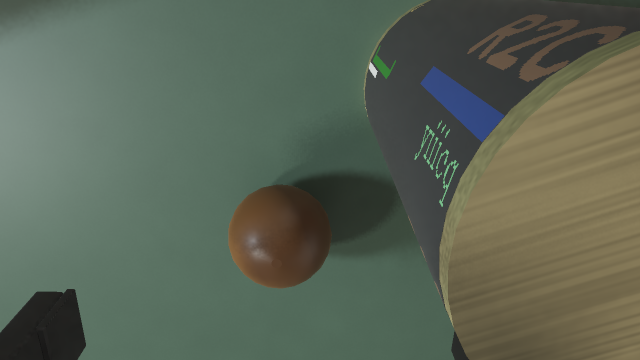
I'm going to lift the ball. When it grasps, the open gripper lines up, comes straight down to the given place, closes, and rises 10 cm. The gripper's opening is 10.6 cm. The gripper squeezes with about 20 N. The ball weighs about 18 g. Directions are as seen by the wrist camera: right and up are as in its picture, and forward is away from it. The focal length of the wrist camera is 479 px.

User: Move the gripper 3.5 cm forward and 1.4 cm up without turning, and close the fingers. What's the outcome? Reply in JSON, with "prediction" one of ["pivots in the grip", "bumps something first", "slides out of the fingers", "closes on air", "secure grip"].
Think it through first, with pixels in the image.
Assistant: Open fingertips: [131, 250] and [429, 255]
Their height above the table: 3.2 cm
Way in: clear.
The fingers overlap it by 0.7 cm from their tips.
They meet a corner or a slope.
That's too steep for friction to hold.
Answer: {"prediction": "slides out of the fingers"}
